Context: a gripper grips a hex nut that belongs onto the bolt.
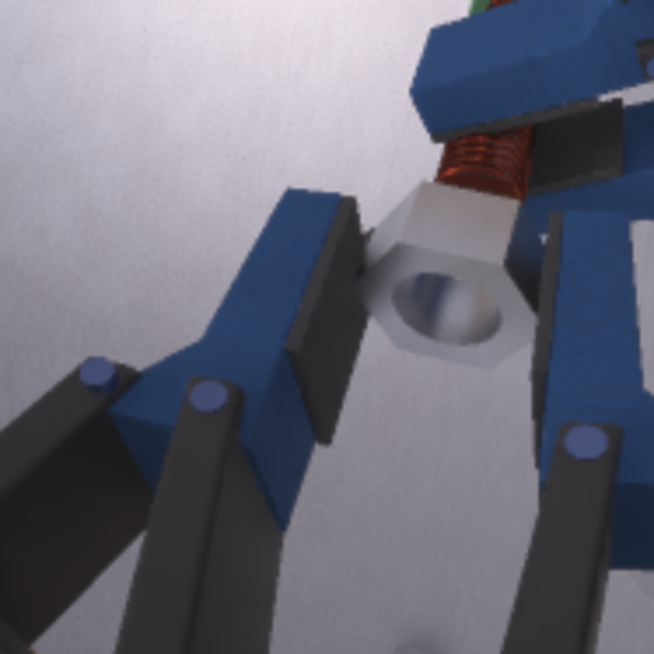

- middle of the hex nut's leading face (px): (466, 246)
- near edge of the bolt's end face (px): (484, 170)
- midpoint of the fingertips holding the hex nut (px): (457, 258)
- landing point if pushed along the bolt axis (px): (476, 202)
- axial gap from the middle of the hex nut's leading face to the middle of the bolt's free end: 10.9 mm
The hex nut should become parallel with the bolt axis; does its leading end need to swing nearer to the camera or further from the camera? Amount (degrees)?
3° further
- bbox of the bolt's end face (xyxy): [434, 169, 520, 233]
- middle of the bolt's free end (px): (477, 202)
